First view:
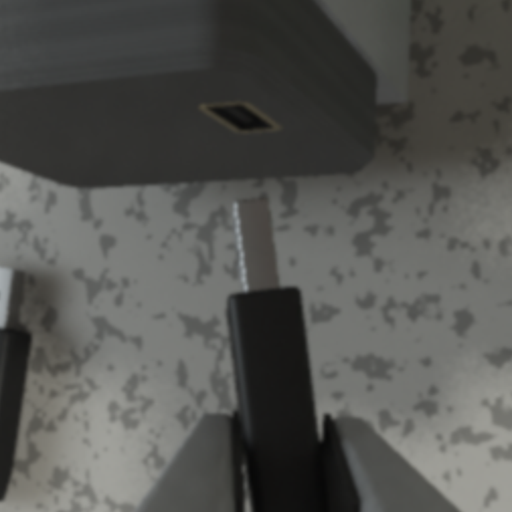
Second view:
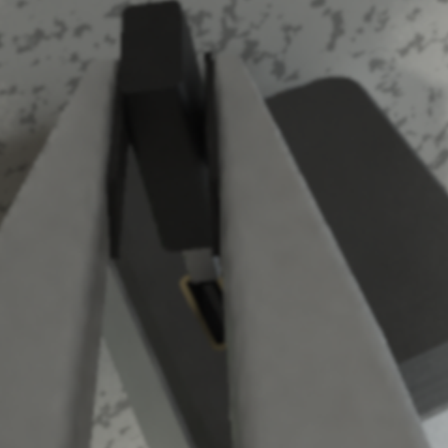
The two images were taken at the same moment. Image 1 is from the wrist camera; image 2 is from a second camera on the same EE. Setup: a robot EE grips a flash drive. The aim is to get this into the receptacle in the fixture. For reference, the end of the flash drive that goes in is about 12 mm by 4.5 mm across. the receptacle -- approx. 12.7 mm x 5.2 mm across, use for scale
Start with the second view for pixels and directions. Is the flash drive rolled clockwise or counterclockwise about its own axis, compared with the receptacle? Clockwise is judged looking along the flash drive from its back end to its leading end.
clockwise

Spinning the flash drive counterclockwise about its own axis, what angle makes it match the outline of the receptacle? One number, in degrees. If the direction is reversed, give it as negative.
23

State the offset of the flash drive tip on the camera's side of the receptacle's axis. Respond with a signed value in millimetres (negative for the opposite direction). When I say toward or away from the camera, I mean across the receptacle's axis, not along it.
-3

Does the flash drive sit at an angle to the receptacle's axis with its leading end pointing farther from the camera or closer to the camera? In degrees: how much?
farther, 3°

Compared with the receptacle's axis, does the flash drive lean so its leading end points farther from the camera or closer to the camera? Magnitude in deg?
farther, 3°

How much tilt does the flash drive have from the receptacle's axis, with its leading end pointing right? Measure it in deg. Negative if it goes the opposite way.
9

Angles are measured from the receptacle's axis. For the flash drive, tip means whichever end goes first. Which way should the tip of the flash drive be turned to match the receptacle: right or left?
Left
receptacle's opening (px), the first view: (241, 117)
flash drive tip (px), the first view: (249, 209)
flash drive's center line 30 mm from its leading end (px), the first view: (277, 433)
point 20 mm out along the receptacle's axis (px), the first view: (236, 272)
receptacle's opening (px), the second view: (214, 307)
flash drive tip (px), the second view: (204, 247)
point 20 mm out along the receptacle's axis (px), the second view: (214, 226)
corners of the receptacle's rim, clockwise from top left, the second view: (184, 281), (212, 270), (246, 334), (216, 347)
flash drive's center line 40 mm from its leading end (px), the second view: (159, 75)
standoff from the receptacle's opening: 11 mm
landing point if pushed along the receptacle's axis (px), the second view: (204, 291)
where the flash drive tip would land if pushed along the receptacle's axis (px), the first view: (252, 124)
